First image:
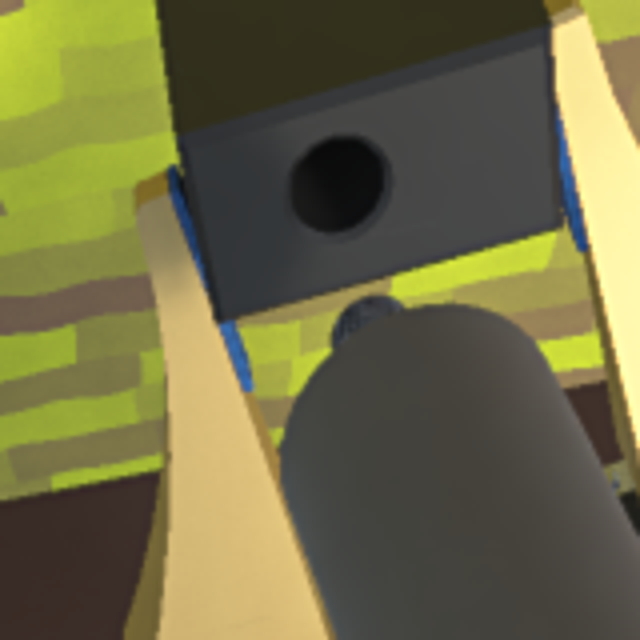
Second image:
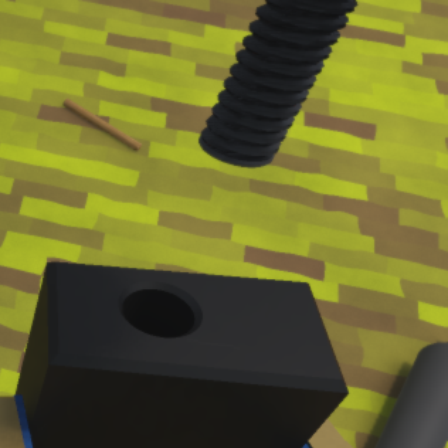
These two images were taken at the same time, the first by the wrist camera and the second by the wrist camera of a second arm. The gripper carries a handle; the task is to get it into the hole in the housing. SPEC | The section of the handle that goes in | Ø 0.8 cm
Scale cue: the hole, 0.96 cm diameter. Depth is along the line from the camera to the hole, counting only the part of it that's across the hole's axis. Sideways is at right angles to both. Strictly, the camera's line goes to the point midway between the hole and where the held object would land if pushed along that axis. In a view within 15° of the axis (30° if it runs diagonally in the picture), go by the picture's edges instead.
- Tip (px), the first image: (370,334)
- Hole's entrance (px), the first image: (338,190)
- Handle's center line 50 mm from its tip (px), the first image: (498,625)
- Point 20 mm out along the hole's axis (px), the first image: (363,297)
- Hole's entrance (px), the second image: (160,308)
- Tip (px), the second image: (234,150)
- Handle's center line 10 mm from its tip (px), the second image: (285,48)
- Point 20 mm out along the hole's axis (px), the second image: (218,175)
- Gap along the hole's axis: 23.9 mm
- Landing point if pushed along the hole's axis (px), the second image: (160,315)
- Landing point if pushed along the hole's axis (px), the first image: (339,204)
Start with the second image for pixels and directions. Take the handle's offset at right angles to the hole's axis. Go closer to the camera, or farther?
Farther.
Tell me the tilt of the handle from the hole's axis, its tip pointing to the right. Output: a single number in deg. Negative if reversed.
-2
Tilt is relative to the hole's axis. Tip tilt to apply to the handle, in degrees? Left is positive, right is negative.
-2°
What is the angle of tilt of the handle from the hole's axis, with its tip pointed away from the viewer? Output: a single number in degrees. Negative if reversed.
-6
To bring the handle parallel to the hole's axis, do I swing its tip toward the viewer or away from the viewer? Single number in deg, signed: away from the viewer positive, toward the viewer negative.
6
